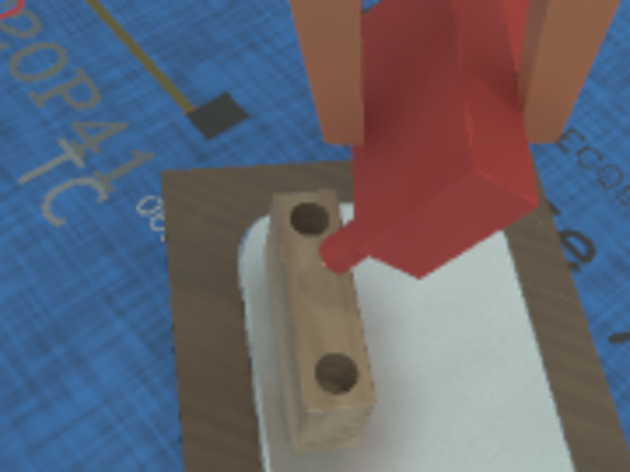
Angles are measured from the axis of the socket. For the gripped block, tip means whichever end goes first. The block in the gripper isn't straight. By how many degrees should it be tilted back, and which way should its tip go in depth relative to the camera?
11.8°, tip away from the camera

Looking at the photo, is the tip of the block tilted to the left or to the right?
To the left.

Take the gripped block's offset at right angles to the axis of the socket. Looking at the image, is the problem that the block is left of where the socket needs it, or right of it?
It's left of it.

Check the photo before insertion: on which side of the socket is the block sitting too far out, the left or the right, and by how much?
The left, 3.5 mm

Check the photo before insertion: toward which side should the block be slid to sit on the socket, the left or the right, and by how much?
The right, 3.5 mm

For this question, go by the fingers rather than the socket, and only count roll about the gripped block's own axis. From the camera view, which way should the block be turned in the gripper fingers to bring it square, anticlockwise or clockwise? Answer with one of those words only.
clockwise

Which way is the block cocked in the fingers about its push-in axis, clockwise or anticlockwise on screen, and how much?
anticlockwise, 2.8°

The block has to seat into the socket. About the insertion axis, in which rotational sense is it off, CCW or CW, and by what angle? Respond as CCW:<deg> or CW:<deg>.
CW:10.4

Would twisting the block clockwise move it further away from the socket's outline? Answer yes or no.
Yes

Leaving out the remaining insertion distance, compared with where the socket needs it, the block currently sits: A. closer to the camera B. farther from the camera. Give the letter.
B
